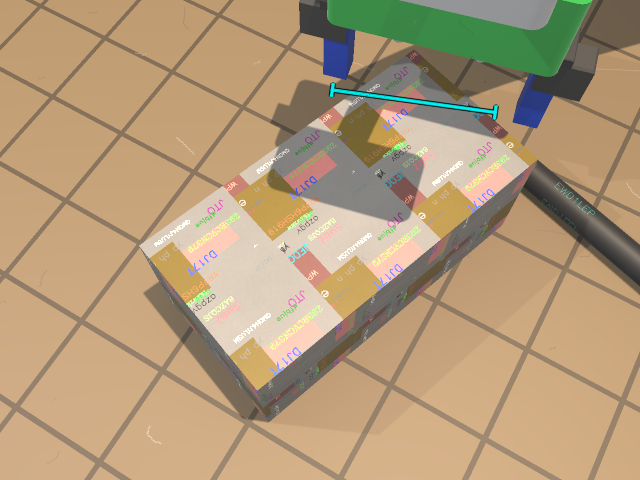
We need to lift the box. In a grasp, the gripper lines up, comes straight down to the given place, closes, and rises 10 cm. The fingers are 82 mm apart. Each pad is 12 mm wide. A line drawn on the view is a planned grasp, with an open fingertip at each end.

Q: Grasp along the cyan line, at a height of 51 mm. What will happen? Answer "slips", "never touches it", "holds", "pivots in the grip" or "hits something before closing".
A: slips
